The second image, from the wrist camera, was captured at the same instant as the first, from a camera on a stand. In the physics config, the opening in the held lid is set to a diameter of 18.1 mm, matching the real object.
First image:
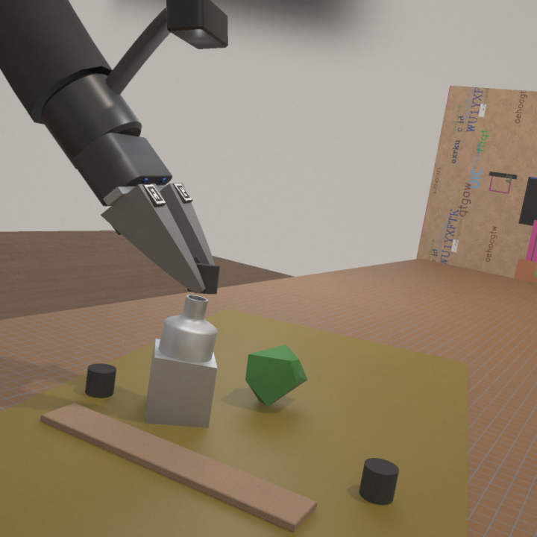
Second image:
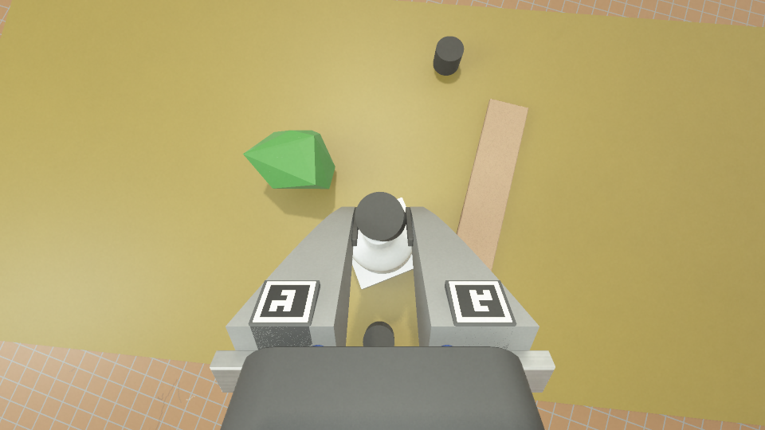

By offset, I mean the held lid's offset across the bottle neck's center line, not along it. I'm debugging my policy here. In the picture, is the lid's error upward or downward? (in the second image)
Upward
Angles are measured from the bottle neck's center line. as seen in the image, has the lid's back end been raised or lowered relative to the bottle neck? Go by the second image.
it's been lowered.
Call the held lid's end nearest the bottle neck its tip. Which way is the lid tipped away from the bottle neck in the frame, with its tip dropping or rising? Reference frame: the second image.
rising
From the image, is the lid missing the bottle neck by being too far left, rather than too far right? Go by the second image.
No
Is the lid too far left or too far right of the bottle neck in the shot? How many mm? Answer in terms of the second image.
Right, 3 mm
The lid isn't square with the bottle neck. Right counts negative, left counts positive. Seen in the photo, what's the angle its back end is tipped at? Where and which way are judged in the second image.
4°
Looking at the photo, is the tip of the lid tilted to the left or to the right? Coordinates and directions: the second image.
To the right.
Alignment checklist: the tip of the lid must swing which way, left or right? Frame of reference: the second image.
left
